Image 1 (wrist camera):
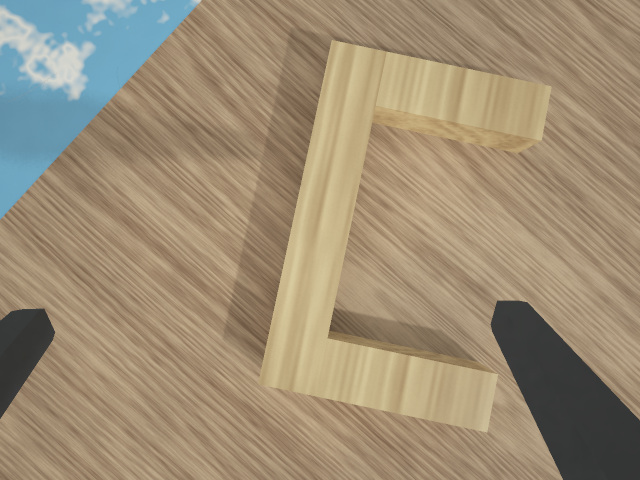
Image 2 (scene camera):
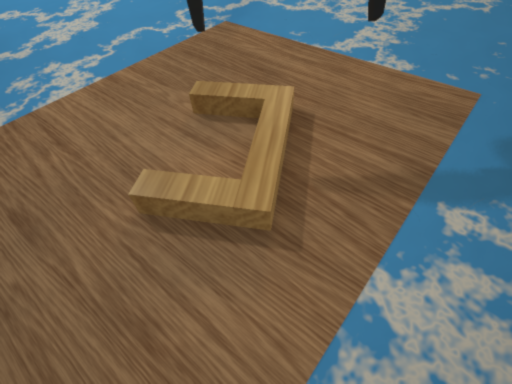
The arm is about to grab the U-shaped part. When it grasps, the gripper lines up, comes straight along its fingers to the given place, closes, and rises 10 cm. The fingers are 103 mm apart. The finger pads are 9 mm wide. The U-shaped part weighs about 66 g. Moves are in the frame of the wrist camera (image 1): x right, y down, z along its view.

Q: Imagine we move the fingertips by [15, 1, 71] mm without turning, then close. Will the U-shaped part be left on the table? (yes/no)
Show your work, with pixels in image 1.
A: Open fingertips: [201, 289] and [458, 285]
Their height above the table: 8 mm
Way in: clear.
The fingers overlap it by 16 mm from their tips.
Width at the pads: 23 mm
Once gripped, the pads press on it about 5° from head-on.
Weight: about 66 g
Center of mass: [375, 228]
The pads can hold that.
Answer: no
